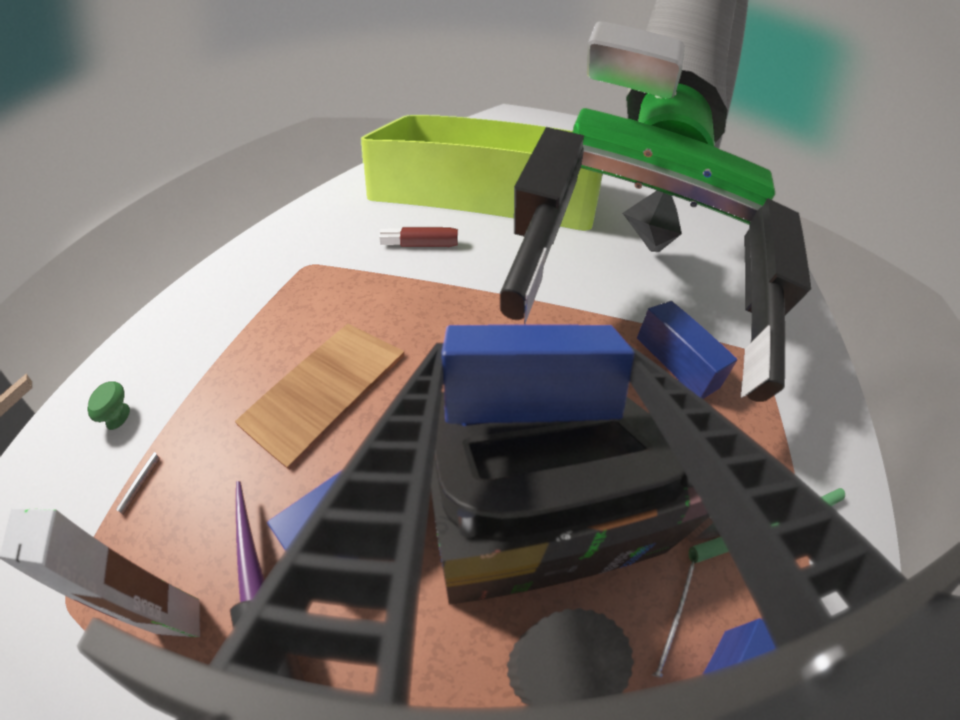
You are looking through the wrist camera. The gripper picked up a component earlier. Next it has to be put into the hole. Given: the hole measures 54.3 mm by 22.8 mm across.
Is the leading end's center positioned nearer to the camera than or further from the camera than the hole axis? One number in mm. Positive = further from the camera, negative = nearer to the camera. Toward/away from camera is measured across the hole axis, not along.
3.5
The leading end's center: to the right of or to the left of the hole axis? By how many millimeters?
left, 8.3 mm
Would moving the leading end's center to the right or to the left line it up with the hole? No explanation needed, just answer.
right
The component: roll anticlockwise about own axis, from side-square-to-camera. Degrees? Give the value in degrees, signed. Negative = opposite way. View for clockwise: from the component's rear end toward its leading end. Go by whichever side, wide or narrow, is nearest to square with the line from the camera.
9
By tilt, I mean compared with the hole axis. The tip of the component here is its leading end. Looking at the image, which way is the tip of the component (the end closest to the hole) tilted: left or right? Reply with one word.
left
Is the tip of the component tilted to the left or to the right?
The tip is tilted to the left.
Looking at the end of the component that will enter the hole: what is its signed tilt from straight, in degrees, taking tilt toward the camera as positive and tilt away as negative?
-7°
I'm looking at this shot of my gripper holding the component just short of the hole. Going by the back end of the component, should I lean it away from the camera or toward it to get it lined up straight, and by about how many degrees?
Away from the camera, 7°
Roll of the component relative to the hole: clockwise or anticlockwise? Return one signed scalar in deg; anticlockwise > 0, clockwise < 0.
-10
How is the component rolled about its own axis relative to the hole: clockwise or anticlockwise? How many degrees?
clockwise, 10 degrees
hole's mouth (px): (557, 445)
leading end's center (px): (532, 404)
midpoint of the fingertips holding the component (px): (533, 350)
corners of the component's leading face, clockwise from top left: (450, 389), (602, 386), (621, 419), (447, 423)
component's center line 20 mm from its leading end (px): (536, 345)
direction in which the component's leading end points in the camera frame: [0.00, 0.91, 0.42]
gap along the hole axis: 12.6 mm
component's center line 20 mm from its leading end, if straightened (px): (532, 342)
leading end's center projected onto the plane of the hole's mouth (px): (532, 439)
